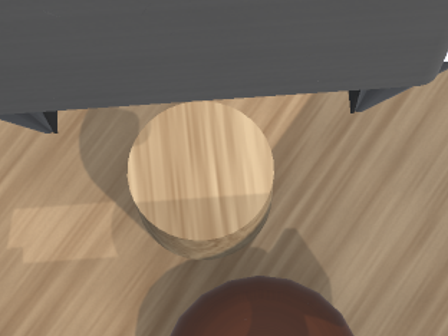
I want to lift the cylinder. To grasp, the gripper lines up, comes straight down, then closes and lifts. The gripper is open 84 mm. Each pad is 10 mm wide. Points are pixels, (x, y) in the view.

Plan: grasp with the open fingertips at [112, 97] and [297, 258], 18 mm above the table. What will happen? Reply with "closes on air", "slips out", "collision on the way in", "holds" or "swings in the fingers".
holds
